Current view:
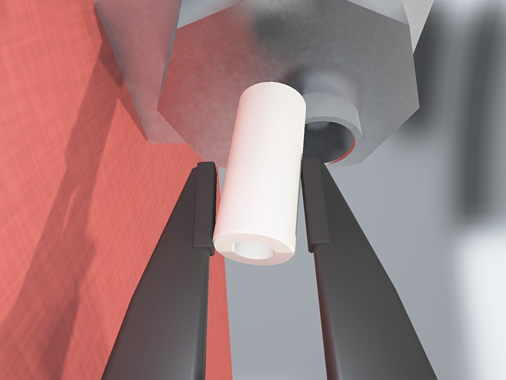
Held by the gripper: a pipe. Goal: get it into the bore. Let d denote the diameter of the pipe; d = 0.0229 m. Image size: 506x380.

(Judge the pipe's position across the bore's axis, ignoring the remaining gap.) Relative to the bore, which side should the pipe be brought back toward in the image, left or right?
Right
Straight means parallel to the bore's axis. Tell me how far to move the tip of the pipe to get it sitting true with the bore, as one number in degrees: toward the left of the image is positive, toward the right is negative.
6°
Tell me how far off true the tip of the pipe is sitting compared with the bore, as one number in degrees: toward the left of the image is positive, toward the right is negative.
-6°
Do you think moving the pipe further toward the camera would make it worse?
Yes
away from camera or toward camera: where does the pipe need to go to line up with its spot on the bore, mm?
away from camera, 33.6 mm
